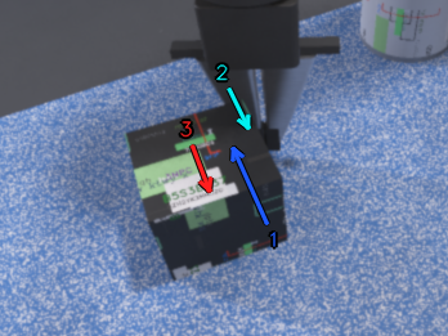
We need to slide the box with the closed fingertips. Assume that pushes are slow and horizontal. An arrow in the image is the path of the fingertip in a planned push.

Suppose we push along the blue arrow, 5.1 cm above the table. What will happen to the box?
It slides, and turns counterclockwise by about 25° (seen from above).
